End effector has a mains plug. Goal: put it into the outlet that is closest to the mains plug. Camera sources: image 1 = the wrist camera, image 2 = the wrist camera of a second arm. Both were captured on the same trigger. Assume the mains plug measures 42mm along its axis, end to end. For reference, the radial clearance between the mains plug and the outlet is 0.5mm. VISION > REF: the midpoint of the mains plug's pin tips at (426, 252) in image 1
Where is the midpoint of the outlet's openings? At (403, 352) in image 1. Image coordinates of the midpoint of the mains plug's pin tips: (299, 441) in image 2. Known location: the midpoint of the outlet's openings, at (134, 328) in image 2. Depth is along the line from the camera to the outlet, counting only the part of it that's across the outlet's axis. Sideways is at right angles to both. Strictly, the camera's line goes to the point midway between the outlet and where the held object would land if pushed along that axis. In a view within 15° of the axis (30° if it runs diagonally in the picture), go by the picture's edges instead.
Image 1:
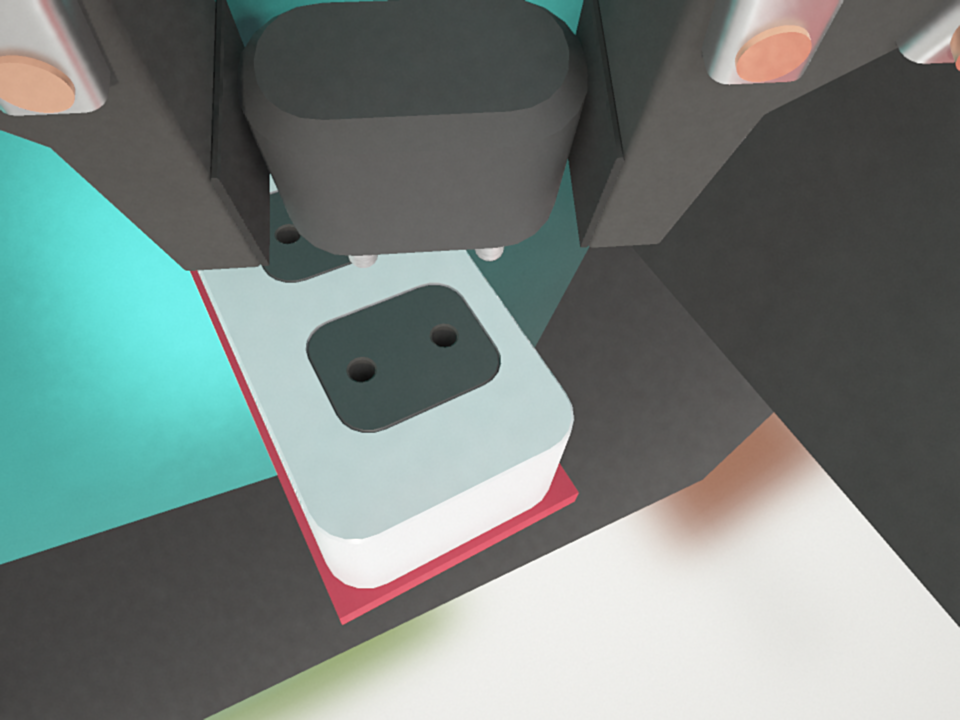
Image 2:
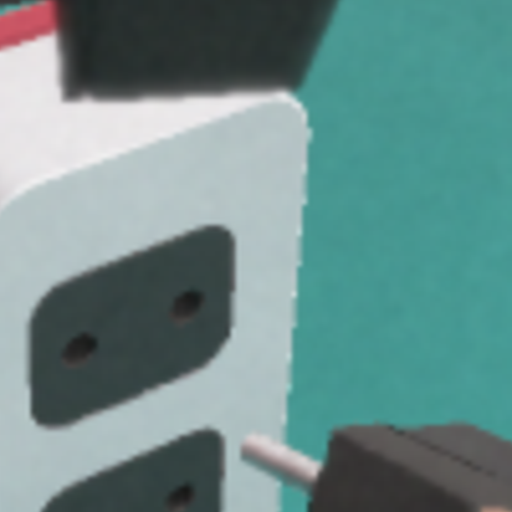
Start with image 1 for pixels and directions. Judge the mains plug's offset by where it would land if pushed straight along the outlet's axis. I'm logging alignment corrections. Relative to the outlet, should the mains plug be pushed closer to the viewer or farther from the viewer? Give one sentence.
It should be pushed farther from the viewer.
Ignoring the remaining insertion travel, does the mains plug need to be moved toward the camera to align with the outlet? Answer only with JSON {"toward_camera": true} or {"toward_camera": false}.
{"toward_camera": false}
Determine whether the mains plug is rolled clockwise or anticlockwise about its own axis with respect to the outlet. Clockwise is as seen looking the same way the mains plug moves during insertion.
Clockwise
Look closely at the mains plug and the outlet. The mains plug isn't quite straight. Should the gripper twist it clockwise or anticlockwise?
anticlockwise
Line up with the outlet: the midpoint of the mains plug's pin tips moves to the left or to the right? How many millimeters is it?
4.4 mm left
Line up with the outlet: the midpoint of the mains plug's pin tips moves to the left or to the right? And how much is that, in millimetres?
4.4 mm left
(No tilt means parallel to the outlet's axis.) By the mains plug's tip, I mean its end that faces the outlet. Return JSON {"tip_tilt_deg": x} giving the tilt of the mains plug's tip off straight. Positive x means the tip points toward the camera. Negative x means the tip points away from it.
{"tip_tilt_deg": -15.7}
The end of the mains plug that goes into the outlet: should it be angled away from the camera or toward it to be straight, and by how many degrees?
Toward the camera, 15.7°
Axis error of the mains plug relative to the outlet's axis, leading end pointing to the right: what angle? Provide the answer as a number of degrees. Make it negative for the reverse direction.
2.3
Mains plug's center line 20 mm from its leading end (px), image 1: (422, 182)
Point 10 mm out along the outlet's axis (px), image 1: (402, 324)
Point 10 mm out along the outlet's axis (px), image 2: (170, 366)
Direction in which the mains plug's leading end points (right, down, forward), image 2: [-0.65, -0.33, 0.68]
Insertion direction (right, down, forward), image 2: [-0.54, -0.58, 0.61]
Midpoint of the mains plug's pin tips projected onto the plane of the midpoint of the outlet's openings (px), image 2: (134, 275)
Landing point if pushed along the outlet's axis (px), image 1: (426, 389)
